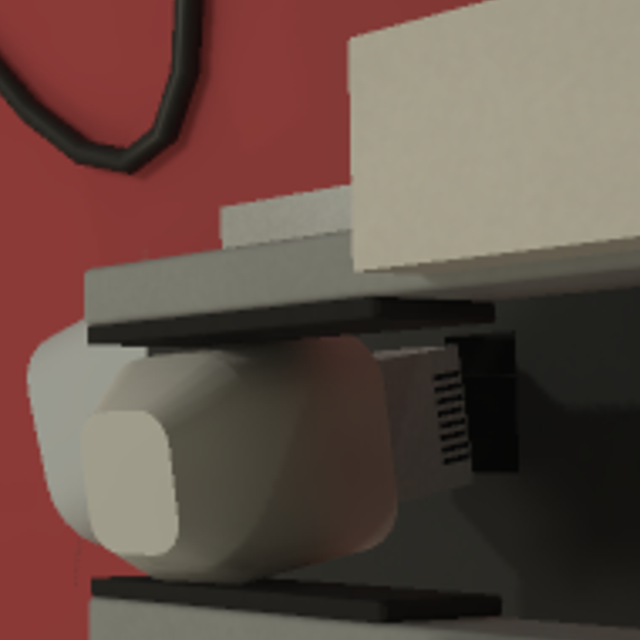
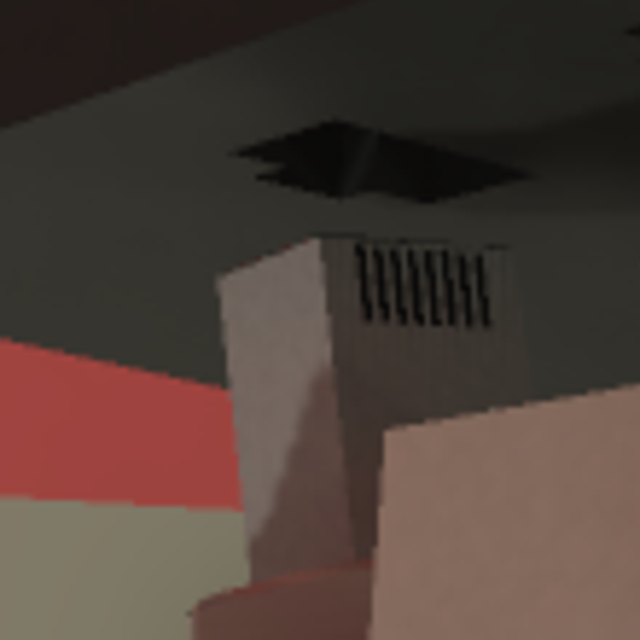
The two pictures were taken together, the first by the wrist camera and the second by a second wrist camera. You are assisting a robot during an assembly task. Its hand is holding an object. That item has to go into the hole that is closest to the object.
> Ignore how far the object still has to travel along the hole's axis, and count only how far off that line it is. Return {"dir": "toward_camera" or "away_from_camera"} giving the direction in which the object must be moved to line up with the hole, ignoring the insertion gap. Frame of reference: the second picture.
{"dir": "toward_camera"}
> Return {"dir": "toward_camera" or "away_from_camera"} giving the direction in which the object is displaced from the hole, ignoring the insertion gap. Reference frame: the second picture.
{"dir": "away_from_camera"}
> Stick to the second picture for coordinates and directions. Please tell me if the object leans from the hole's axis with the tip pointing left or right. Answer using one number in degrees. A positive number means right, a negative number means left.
-10
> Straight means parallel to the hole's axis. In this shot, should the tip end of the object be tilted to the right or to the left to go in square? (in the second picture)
It should be tilted to the right.
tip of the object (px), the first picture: (431, 415)
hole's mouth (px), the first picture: (481, 403)
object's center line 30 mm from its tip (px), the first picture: (191, 468)
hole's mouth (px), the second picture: (382, 163)
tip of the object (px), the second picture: (365, 259)
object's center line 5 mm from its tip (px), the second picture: (377, 366)
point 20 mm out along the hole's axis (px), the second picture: (350, 600)
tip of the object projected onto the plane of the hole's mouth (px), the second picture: (371, 176)
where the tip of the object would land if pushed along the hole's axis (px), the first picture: (463, 415)
